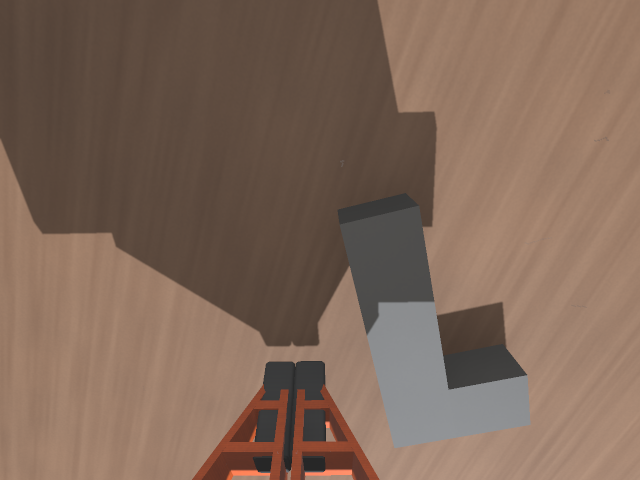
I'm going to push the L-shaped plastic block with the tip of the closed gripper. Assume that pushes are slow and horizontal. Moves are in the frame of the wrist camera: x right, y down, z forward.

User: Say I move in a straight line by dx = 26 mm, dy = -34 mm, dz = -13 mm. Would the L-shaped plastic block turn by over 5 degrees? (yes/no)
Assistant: yes

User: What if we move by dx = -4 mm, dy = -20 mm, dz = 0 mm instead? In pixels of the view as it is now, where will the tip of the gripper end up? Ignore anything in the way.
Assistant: [283, 309]
